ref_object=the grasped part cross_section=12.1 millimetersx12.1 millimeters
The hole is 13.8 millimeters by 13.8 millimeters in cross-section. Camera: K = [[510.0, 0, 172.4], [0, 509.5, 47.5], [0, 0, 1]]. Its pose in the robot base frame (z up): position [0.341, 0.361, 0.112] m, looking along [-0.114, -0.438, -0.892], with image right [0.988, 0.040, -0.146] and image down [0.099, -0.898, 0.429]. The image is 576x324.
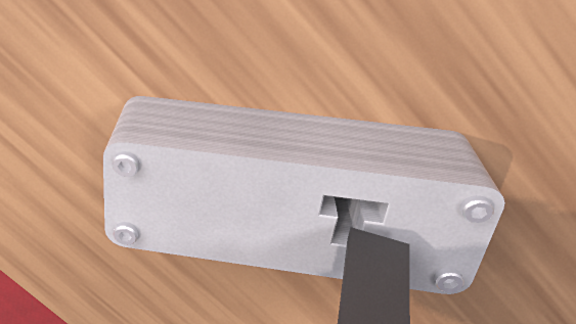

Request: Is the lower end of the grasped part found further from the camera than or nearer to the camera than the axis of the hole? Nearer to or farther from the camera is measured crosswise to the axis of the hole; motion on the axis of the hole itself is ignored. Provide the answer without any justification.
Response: Further
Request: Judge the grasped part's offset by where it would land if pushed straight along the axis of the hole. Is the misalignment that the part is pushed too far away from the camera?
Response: Yes
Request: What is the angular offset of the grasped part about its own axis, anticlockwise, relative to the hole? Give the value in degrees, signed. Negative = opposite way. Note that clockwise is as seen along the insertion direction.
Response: 0.7
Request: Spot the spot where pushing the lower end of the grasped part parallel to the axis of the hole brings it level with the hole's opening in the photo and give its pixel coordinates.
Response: (371, 243)
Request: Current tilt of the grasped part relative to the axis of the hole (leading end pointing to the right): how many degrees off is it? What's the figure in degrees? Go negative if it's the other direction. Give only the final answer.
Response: 14.0
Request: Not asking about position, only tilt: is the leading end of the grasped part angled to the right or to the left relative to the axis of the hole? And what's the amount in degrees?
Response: 14.0 degrees right
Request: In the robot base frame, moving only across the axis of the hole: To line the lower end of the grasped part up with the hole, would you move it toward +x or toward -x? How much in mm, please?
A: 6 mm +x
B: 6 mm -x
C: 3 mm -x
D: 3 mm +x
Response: B
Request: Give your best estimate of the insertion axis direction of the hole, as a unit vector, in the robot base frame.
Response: [0.00, 0.00, -1.00]
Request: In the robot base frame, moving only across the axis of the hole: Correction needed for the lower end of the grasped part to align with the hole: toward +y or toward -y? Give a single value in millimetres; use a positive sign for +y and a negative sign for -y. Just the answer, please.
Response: 5
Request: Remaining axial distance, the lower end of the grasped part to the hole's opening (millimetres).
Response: 3 mm
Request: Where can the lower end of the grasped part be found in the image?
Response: (373, 253)
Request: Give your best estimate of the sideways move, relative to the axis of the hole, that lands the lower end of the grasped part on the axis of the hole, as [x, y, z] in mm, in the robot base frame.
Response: [-5.6, 5.0, 0.0]
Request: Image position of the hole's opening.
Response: (350, 223)
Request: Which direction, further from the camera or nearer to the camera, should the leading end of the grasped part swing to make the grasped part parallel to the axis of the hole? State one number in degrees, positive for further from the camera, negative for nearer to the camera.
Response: 0.6
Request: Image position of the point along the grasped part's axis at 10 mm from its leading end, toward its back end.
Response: (371, 291)
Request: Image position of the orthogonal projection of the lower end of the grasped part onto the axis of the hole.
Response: (352, 233)
